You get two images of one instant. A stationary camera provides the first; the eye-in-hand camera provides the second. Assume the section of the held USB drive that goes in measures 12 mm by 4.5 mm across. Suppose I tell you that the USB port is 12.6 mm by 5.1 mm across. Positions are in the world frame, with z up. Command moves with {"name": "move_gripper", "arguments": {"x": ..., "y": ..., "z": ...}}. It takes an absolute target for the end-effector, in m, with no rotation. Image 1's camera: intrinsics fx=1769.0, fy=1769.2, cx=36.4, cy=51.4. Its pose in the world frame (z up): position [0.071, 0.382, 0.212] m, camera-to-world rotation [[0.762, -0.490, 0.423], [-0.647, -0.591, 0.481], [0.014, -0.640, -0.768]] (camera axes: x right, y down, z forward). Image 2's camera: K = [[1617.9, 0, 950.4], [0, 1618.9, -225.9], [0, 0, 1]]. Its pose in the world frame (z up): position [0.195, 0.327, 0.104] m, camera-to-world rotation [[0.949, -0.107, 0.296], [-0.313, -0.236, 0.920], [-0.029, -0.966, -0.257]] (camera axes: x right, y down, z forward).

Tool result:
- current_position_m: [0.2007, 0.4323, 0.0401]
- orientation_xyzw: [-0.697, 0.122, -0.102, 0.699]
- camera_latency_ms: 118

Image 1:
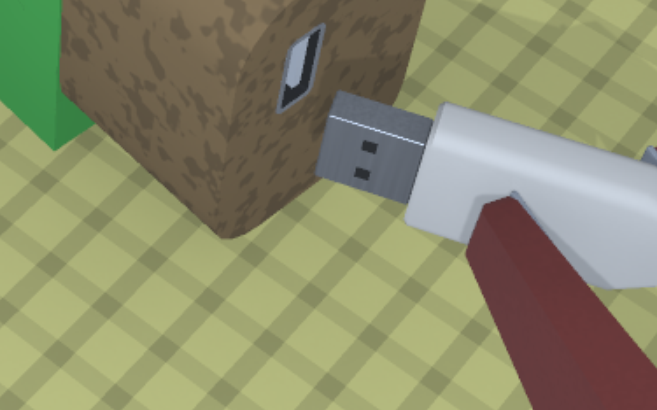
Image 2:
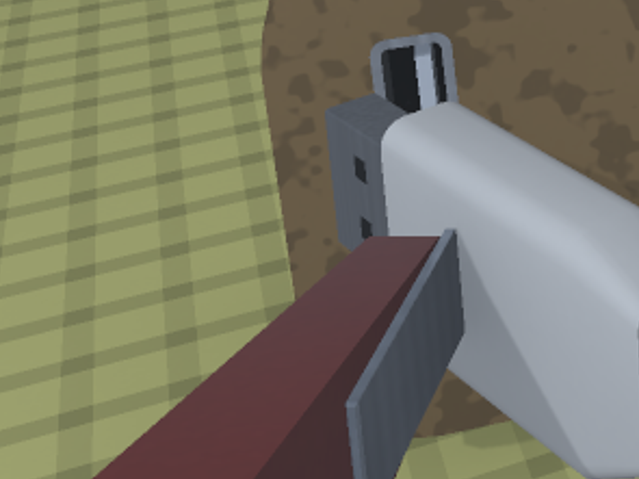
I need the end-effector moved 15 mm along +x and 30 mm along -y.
{"name": "move_gripper", "arguments": {"x": 0.2157, "y": 0.4023, "z": 0.0401}}
